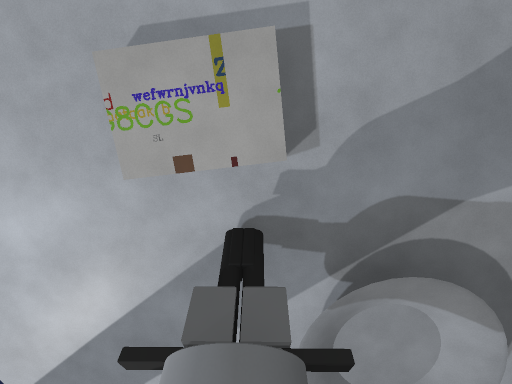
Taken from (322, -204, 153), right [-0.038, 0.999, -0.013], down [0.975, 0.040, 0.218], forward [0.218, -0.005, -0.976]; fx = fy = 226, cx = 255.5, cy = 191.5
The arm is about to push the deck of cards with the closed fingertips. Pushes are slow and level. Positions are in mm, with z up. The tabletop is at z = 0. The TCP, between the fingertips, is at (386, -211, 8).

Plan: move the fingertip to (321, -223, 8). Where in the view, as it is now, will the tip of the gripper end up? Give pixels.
(228, 138)

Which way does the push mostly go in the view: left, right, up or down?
up

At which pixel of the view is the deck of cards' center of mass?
(198, 110)

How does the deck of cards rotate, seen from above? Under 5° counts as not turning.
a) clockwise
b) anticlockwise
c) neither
b
